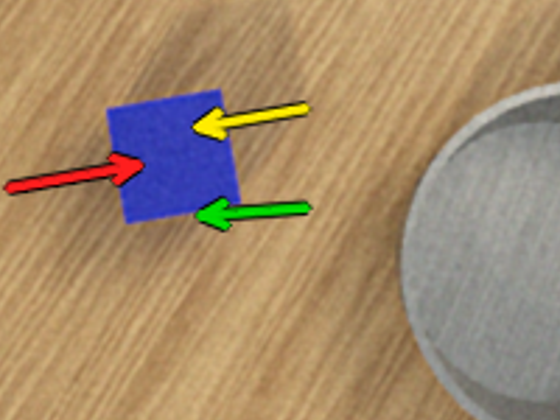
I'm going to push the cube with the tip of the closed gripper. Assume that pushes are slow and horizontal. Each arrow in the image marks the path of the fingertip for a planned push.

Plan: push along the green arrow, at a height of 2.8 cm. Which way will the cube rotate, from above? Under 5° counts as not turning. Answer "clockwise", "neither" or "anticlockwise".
clockwise
